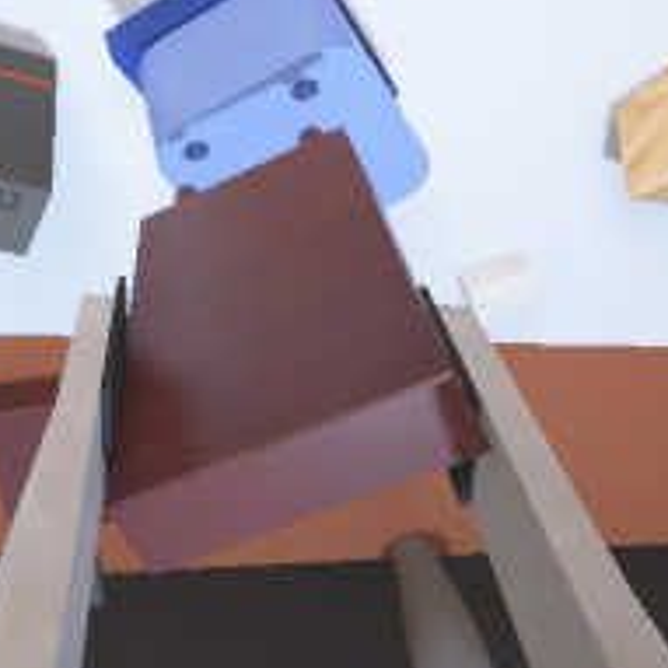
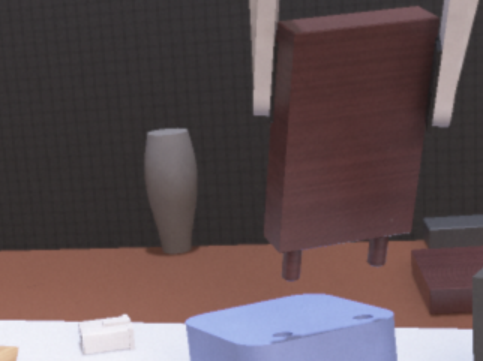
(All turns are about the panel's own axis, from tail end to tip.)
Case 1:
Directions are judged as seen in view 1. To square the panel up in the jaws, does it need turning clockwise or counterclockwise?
Clockwise
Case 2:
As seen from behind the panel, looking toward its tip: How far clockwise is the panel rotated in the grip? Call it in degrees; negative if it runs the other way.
-28
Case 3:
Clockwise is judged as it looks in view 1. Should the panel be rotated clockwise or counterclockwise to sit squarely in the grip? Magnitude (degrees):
Clockwise, 28°
